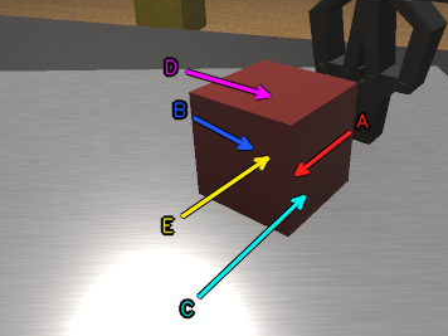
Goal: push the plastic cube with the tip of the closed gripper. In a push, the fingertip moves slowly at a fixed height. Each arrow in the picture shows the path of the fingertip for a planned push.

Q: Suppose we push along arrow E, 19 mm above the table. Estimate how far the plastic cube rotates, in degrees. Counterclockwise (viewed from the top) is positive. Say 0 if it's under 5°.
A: 0
